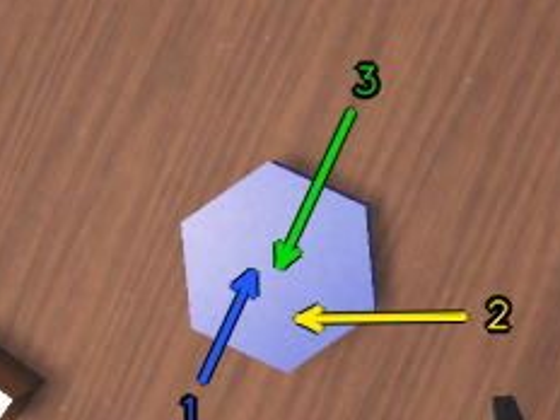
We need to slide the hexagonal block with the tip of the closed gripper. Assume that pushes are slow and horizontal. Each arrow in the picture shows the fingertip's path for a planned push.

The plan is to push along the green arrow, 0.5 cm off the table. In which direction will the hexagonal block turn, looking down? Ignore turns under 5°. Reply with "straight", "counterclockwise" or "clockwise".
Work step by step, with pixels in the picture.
The push goes from [351, 112] to [280, 265].
In the picture, it goes mostly down.
The center of mass is at [281, 264].
The push's line passes through the center of mass.
Pushing down, through the center of mass, slides it with almost no turn.
Answer: straight
